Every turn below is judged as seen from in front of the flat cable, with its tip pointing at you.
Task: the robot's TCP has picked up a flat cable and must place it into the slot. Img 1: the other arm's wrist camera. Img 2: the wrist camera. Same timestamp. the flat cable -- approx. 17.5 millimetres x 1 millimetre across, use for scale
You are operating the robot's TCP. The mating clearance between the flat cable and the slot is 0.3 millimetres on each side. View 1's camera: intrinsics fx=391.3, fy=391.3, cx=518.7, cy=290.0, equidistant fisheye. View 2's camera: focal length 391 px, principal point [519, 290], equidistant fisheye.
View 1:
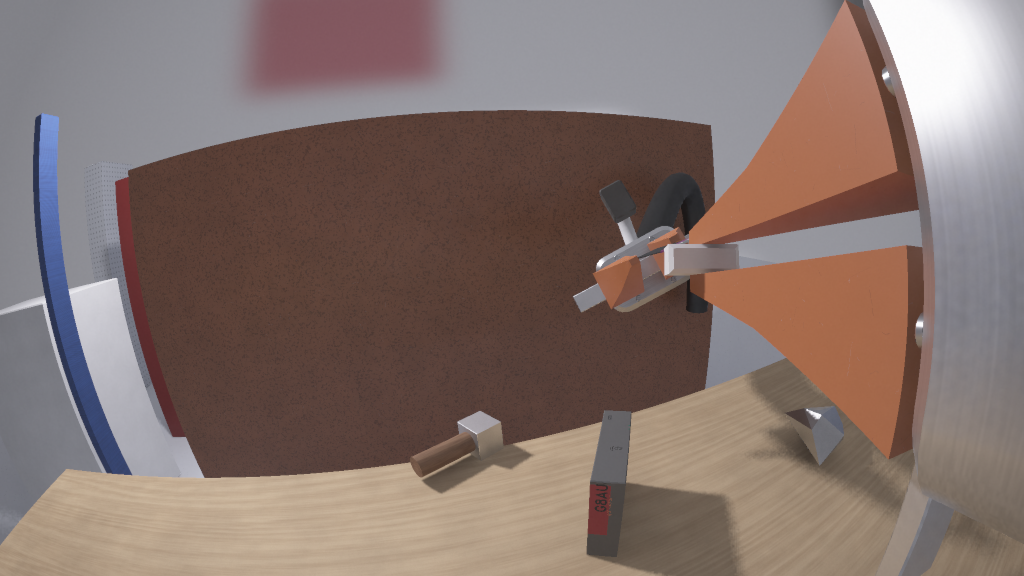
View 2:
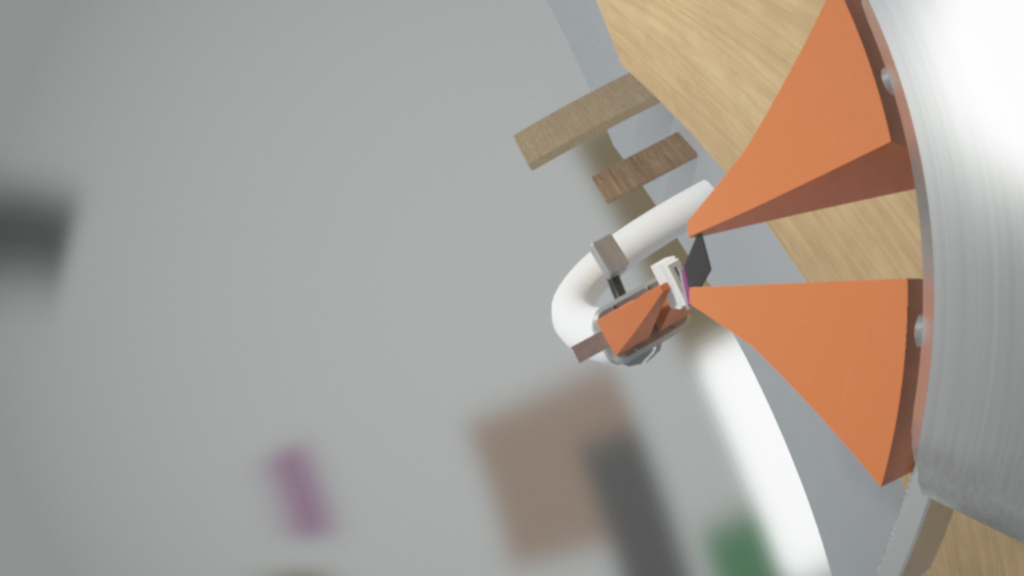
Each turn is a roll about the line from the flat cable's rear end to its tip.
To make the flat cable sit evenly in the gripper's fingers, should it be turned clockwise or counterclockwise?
Counterclockwise
